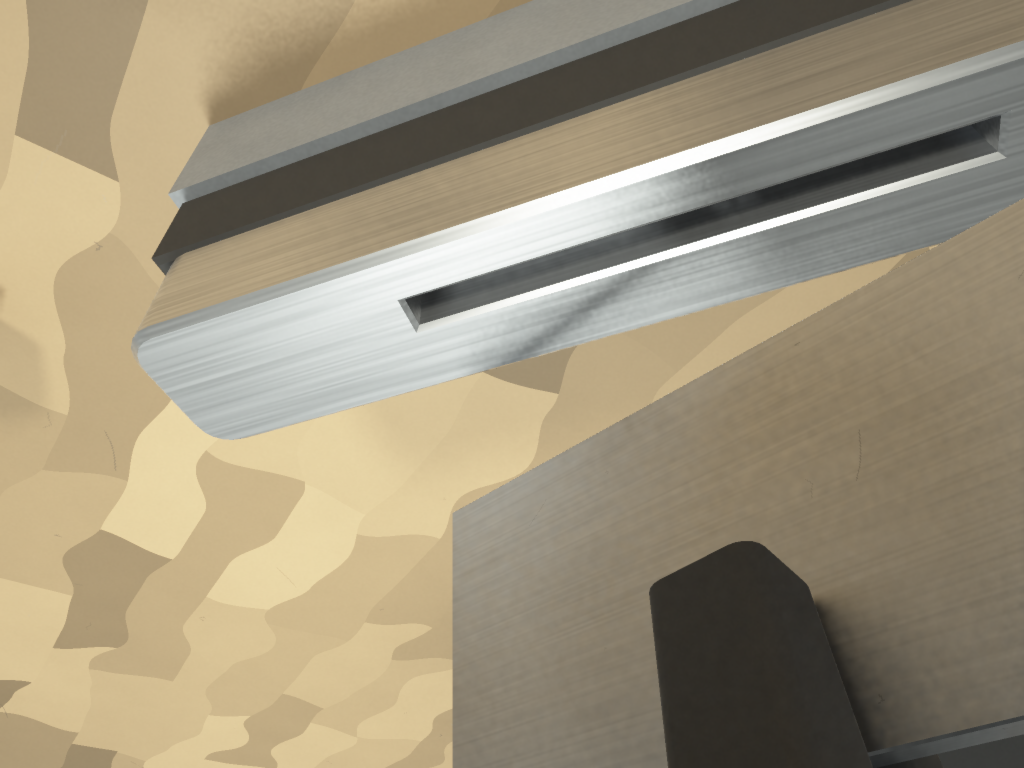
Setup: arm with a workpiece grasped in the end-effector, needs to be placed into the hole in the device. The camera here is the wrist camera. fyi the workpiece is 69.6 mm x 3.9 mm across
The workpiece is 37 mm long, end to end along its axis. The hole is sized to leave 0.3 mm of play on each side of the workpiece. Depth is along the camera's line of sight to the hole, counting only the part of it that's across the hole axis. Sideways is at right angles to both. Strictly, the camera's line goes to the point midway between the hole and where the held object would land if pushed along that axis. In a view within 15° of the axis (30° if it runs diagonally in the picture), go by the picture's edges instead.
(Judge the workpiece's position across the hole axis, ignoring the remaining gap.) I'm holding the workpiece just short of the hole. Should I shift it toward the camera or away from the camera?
I should shift it toward the camera.
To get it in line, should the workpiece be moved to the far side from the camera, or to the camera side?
To the camera side, 4.5 mm.
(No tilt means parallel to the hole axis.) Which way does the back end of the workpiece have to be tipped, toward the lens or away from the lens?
Toward the lens
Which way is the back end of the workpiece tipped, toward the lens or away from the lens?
Away from the lens
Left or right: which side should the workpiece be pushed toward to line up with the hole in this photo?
right
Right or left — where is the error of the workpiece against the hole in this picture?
Left
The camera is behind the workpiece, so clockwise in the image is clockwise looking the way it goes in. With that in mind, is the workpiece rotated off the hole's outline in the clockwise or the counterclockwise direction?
It's rotated off in the counterclockwise direction.
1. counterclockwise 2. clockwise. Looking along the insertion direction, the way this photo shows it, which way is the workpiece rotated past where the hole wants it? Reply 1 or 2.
1
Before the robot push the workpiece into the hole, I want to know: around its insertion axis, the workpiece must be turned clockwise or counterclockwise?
Clockwise
